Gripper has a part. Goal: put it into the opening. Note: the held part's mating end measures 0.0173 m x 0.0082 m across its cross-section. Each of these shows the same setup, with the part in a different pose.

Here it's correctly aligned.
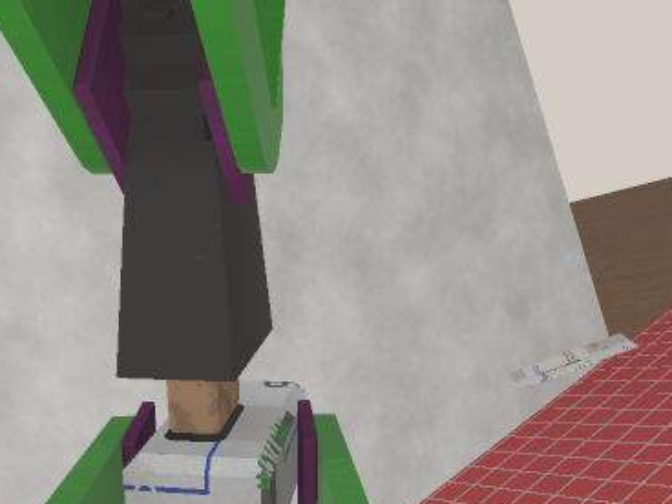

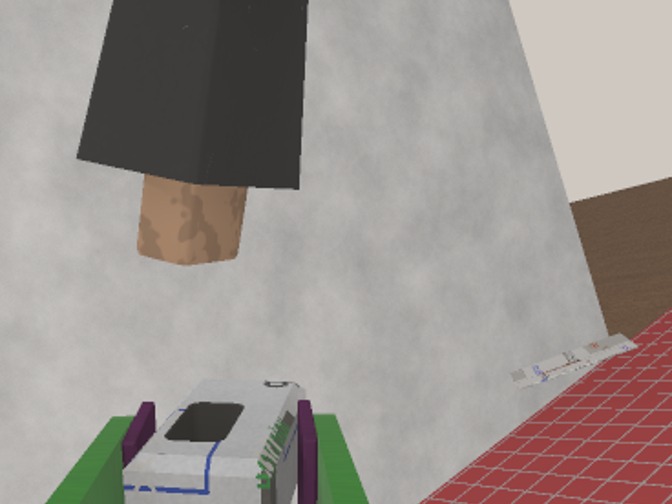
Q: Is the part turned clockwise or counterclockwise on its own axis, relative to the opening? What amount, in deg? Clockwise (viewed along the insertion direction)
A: 15° clockwise
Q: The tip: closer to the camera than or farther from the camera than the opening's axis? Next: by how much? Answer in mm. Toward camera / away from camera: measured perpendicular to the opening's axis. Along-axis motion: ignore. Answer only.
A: 6.5 mm closer
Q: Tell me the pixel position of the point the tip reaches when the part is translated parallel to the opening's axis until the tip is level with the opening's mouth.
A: (198,435)
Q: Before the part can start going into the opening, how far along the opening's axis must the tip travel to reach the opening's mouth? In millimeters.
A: 27.5 mm

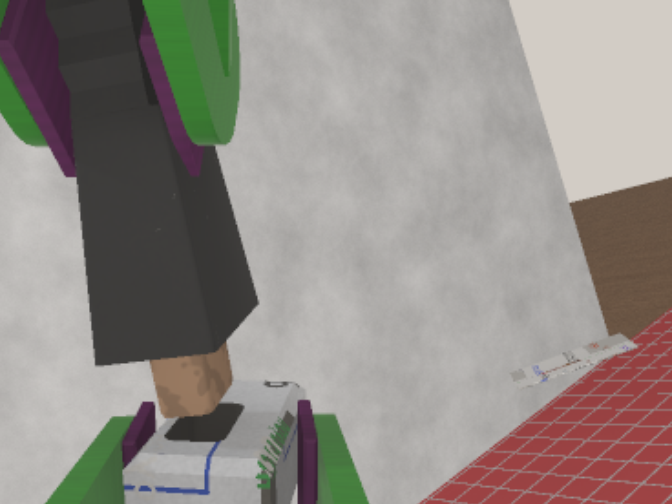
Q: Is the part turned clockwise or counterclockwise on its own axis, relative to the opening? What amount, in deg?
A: 0°
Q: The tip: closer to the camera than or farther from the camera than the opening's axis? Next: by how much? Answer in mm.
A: 3.0 mm closer
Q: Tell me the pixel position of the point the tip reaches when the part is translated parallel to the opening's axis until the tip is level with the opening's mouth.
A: (200,427)
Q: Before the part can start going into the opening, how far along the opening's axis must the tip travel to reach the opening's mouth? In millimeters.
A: 4.7 mm

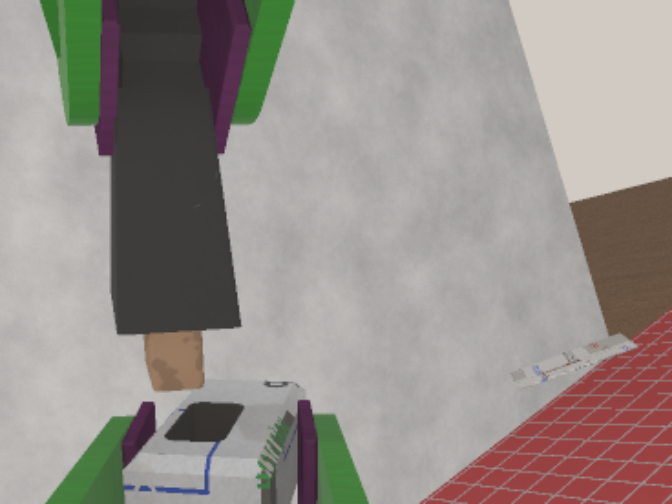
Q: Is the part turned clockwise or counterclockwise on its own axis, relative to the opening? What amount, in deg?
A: 22° counterclockwise
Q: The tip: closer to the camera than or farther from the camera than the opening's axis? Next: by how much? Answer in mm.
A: 2.2 mm farther
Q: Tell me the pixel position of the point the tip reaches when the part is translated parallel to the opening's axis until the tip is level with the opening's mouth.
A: (176,417)
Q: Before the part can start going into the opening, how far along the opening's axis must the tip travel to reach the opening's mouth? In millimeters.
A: 7.3 mm

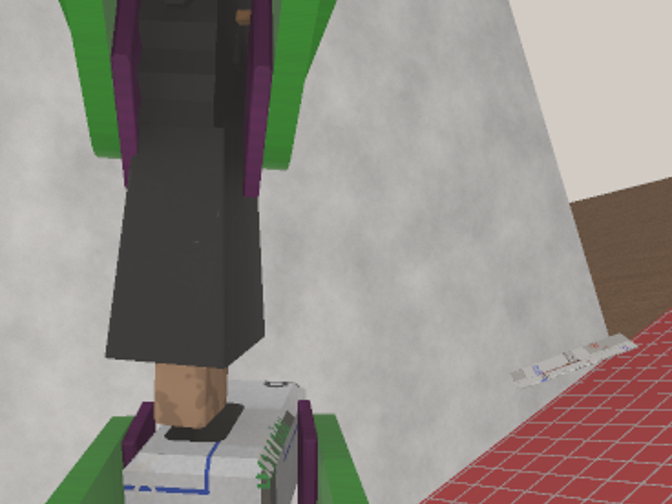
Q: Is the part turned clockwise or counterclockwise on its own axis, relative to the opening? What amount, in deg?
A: 0°
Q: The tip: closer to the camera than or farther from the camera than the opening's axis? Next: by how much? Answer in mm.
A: 1.4 mm closer
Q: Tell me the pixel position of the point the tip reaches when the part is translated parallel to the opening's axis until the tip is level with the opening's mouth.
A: (192,424)
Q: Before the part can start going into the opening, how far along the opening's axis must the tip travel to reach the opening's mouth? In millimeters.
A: 1.8 mm

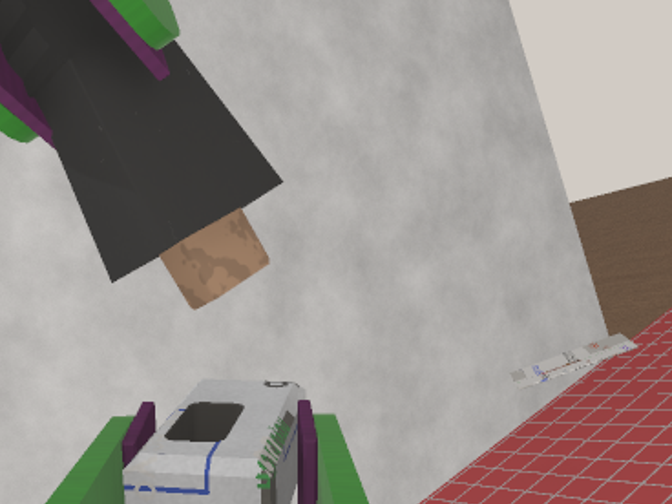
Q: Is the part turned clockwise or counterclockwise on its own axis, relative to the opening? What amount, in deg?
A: 30° clockwise
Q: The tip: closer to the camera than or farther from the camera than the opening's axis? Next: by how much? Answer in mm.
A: 20.0 mm farther
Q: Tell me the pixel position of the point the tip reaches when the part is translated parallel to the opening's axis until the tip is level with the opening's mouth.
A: (236,384)
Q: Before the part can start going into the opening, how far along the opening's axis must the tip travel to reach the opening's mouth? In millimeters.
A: 18.5 mm

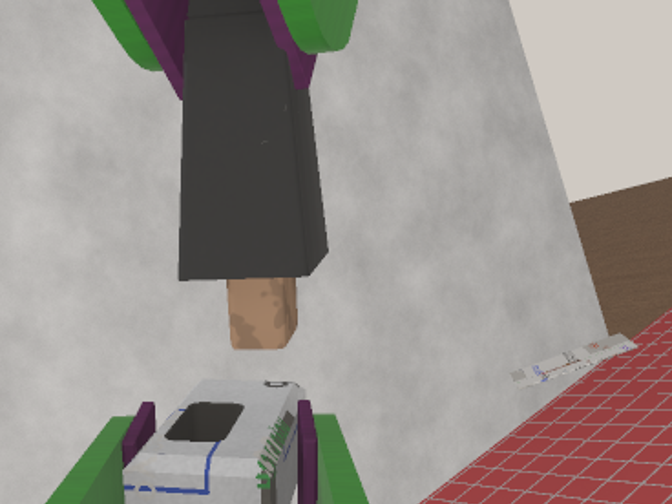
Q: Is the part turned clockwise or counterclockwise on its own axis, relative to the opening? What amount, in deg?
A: 1° counterclockwise
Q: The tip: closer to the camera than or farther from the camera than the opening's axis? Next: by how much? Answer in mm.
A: 4.1 mm closer
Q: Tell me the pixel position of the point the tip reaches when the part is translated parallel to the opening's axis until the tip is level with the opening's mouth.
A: (267,427)
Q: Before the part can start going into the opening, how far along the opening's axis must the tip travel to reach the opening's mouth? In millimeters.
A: 14.6 mm

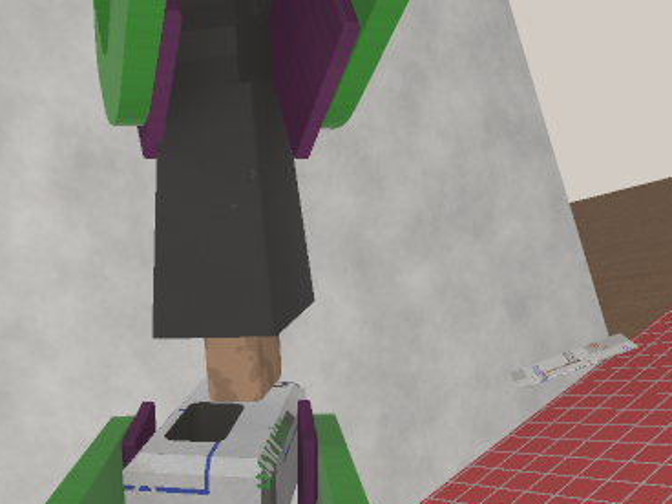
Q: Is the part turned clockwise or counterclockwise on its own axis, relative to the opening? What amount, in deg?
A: 3° clockwise
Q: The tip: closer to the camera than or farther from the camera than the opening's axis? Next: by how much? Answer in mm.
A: 4.5 mm closer
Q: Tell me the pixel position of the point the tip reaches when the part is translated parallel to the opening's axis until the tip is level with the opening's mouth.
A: (248,428)
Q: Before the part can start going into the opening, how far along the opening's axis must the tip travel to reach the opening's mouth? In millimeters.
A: 6.7 mm
